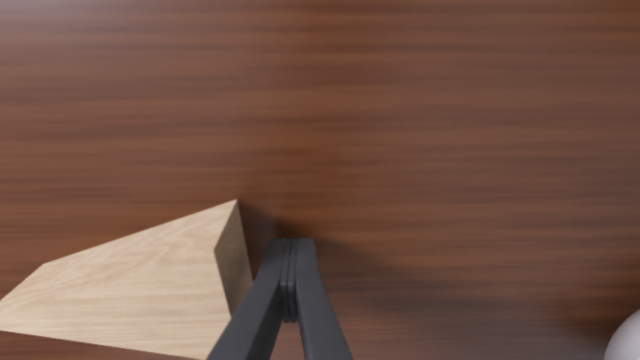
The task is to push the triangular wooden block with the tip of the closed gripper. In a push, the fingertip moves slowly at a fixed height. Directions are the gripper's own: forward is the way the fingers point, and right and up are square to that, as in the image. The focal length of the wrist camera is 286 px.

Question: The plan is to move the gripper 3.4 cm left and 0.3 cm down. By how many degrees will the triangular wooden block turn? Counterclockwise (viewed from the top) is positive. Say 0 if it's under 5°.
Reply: 0

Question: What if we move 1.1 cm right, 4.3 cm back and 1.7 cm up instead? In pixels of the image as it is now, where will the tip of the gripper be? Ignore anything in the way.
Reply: (319, 315)
